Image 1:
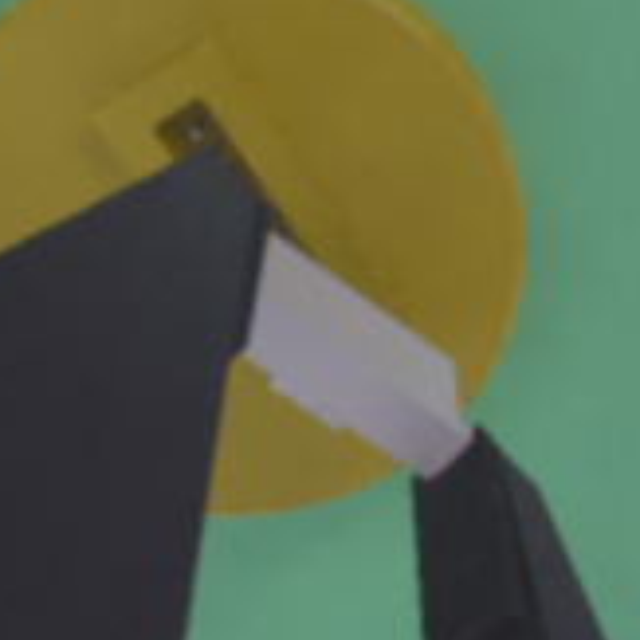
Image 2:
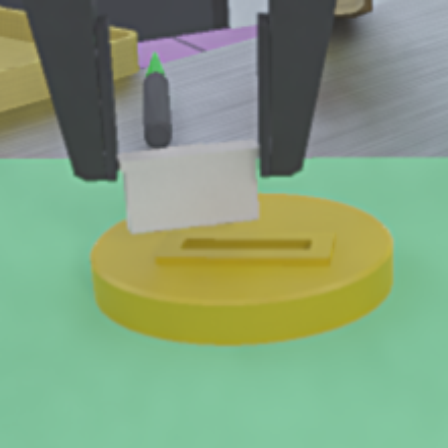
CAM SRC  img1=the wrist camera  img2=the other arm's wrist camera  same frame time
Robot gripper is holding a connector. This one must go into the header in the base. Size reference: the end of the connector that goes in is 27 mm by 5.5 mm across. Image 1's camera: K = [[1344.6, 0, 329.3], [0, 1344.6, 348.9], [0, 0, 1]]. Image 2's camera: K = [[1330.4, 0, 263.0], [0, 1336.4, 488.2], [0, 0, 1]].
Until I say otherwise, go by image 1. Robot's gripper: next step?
Turn the connector 19.6° clockwise, as seen from its back end. Move the connector 9.4 mm left and 5.7 mm towards the camera. Then slide it straight in.
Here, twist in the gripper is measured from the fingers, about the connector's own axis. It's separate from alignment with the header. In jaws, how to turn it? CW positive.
+10.0°
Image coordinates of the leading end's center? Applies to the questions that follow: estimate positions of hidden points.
(335, 307)
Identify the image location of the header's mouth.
(253, 221)
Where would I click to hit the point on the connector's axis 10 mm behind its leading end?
(332, 352)
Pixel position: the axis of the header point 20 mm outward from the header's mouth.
(236, 303)
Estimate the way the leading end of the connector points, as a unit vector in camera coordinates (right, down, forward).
[0.03, -0.45, 0.89]
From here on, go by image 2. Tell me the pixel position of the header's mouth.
(246, 244)
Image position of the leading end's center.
(193, 222)
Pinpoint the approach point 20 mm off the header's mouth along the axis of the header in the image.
(241, 150)
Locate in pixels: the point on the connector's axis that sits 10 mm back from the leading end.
(189, 175)
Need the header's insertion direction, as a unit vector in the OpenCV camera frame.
[0.04, 0.86, 0.51]
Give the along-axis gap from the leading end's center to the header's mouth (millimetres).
5.9
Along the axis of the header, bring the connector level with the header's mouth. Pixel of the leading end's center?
(195, 249)
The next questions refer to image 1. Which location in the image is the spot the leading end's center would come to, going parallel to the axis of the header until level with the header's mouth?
(336, 284)
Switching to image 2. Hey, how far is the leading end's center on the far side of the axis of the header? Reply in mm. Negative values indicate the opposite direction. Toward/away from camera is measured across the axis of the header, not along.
-1.5
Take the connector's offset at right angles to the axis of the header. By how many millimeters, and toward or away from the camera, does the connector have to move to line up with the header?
1.5 mm away from the camera.
